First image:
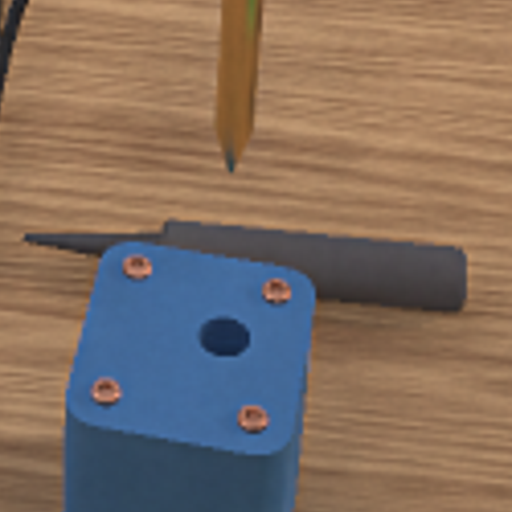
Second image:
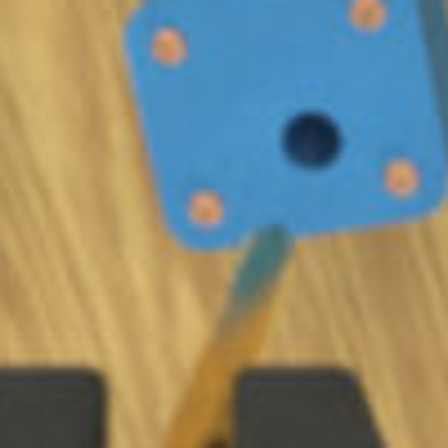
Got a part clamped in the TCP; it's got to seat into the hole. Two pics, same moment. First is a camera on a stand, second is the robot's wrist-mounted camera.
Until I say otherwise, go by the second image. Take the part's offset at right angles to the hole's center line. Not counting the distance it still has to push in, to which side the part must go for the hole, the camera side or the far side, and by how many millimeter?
To the far side, 0.8 mm.
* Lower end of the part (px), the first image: (231, 171)
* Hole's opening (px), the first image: (224, 337)
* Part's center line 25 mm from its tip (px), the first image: (240, 28)
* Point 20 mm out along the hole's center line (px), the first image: (231, 234)
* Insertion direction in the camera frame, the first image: [0.00, 0.84, 0.54]
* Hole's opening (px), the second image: (311, 141)
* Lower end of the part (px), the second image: (279, 226)
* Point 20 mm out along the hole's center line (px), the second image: (291, 197)
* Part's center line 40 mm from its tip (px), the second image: (216, 394)
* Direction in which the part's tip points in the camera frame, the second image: [0.16, -0.25, 0.96]
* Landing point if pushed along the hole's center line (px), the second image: (313, 134)
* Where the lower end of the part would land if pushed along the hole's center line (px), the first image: (219, 334)
